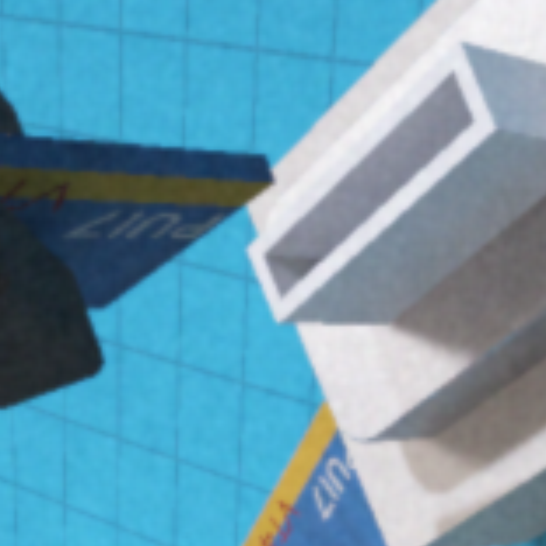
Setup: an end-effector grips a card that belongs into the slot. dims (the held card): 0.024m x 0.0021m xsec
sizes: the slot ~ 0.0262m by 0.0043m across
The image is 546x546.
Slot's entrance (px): (360, 193)
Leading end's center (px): (181, 237)
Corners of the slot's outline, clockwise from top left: (261, 254), (453, 69), (475, 122), (280, 300)
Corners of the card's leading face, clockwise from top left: (95, 285), (268, 154), (278, 183), (105, 310)
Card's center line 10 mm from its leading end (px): (74, 235)

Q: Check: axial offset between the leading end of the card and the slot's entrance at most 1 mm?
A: No
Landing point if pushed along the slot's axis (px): (298, 247)

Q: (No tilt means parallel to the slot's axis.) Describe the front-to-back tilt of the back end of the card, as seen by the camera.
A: Leaning toward the camera

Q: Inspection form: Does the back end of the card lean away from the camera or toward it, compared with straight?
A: The back end leans 2° toward the camera.

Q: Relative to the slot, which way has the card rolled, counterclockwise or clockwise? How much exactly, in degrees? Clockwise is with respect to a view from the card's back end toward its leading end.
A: Clockwise, 7°

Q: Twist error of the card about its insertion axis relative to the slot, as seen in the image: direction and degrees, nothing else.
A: clockwise 7°

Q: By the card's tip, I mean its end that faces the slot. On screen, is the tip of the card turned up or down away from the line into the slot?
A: up

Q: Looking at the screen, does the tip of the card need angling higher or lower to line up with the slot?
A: Lower

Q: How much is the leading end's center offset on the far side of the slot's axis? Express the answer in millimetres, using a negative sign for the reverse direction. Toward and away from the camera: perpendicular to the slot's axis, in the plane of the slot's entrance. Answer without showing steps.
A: 7.4

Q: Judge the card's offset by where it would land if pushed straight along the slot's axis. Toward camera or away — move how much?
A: 7.4 mm toward the camera.
